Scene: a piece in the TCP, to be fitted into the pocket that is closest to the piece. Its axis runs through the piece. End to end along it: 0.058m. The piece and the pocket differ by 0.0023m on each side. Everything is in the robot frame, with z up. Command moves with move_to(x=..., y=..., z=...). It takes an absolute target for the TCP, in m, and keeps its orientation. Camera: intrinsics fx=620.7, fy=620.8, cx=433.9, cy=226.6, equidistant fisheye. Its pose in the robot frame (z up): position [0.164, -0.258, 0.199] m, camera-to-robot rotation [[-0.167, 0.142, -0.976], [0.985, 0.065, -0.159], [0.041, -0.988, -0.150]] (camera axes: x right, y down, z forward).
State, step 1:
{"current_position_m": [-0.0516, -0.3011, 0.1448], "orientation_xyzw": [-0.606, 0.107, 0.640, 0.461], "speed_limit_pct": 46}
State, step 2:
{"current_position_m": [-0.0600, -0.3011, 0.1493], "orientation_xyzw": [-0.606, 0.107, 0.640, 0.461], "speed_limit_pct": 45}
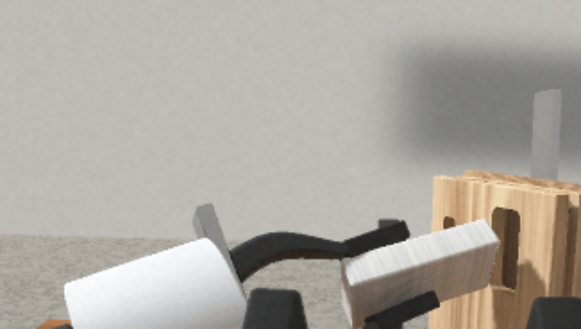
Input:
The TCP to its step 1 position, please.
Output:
move_to(x=-0.0516, y=-0.3011, z=0.1448)

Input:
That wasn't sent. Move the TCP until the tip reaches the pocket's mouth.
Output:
move_to(x=-0.0692, y=-0.2952, z=0.1491)

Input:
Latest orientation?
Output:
[-0.606, 0.107, 0.640, 0.461]
